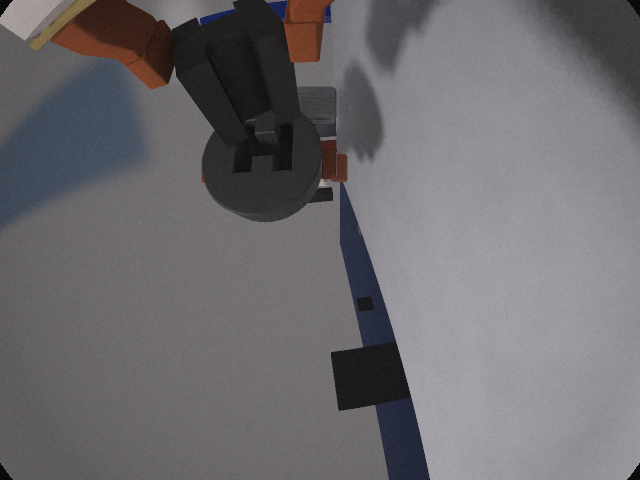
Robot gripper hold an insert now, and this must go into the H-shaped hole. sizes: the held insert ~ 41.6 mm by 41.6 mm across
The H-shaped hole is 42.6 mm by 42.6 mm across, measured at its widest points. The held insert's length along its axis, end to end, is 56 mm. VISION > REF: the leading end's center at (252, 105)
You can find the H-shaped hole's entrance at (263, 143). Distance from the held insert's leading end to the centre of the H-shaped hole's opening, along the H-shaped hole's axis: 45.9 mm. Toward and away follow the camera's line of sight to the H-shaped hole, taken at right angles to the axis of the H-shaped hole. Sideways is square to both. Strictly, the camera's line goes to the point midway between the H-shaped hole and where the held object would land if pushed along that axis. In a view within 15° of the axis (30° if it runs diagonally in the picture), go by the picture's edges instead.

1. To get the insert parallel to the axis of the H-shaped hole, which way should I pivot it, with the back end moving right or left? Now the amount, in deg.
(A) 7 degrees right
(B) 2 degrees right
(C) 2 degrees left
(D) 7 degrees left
C
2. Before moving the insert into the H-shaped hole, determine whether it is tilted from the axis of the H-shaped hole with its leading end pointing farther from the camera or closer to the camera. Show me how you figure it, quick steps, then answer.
Leading end at (252, 105)
50 mm back along its center line: (225, 37)
If it were straight, that would be at (223, 42)
The difference has a component of 3.9 px farther from the camera
At about 1.24 px/mm, that's 3.9 / 1.24 = 3.1 mm
Its back end leans asin(3.1 / 50) = 4° that way, so its leading end points closer to the camera
So: Closer
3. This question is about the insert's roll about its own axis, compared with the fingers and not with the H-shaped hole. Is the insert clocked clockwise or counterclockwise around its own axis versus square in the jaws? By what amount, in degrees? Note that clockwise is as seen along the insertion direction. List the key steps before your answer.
Across its leading end, its midline runs from (219, 121) to (287, 92)
Square in the fingers, that would run from (219, 109) to (289, 103)
So it's rolled about 24° counterclockwise
So: Counterclockwise, 24 degrees
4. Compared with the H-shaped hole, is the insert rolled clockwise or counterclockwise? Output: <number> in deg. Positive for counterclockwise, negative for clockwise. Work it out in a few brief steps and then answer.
Across its leading end, its midline runs from (219, 121) to (287, 92)
Matched to the H-shaped hole, that would run from (219, 109) to (289, 102)
So it's rolled about 24° counterclockwise
So: 24
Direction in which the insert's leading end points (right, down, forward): [0.01, 0.13, 0.99]
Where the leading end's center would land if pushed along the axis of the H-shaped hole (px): (268, 140)
